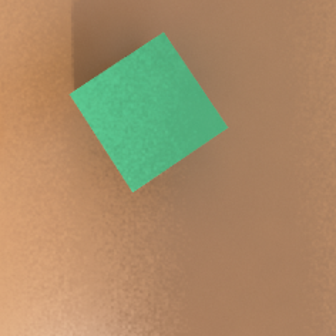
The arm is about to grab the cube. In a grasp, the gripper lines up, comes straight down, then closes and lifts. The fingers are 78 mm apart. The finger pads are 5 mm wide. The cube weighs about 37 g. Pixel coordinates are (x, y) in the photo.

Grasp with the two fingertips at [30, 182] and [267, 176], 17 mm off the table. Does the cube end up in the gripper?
No
